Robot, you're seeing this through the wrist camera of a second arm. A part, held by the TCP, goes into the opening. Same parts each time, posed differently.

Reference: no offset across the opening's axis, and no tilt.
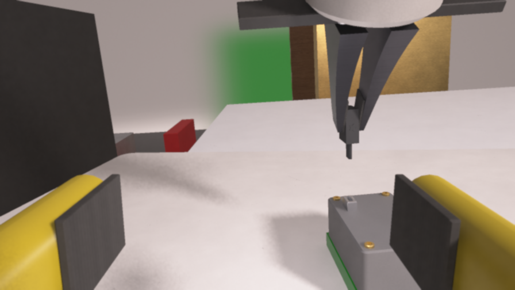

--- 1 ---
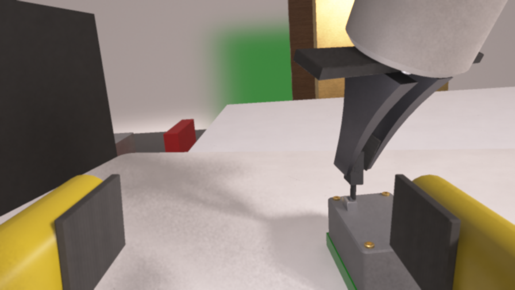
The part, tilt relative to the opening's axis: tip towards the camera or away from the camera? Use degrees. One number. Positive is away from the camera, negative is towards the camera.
-3
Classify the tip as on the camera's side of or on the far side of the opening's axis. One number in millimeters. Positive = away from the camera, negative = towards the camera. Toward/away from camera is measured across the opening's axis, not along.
-1

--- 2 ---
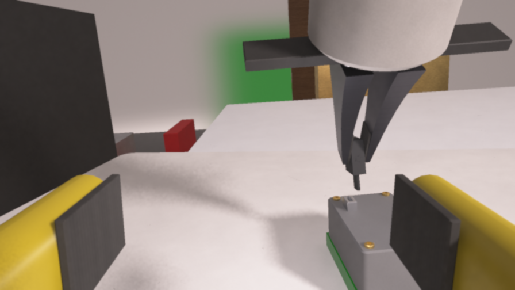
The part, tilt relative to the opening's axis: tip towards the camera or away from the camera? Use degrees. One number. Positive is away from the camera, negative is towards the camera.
-5
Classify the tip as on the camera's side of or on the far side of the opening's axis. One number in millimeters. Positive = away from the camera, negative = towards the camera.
-6

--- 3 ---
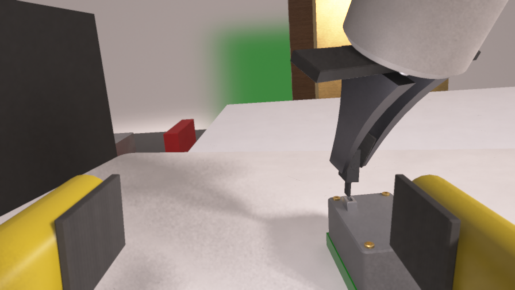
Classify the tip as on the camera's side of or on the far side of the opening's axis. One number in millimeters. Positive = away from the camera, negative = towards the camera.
0

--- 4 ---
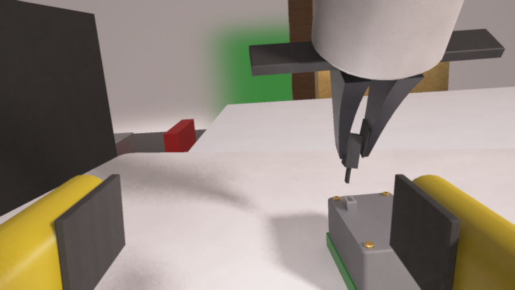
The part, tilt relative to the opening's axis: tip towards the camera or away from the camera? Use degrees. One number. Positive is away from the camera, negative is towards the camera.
-8
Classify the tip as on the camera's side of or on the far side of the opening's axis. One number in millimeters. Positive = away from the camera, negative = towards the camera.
7

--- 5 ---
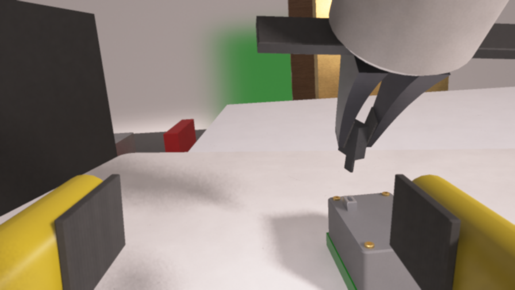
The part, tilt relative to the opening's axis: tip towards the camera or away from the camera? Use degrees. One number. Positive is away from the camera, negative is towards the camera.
9
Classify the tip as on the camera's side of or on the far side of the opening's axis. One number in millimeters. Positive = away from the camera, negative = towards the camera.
-2

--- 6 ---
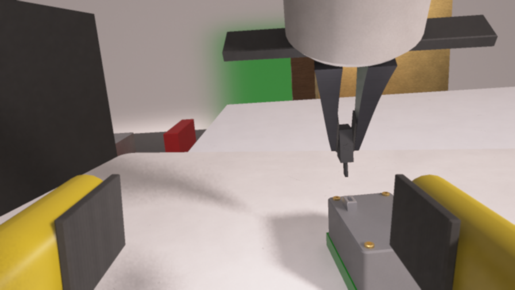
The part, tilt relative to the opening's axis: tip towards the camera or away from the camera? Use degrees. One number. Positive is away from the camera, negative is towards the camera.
1
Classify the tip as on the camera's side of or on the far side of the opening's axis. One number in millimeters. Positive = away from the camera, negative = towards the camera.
2

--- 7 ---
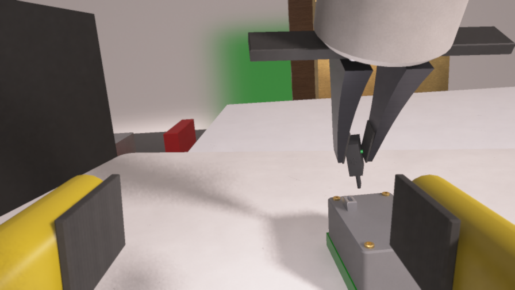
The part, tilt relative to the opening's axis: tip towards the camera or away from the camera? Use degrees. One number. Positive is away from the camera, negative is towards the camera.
8
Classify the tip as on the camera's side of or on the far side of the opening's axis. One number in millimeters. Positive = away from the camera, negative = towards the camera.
-1
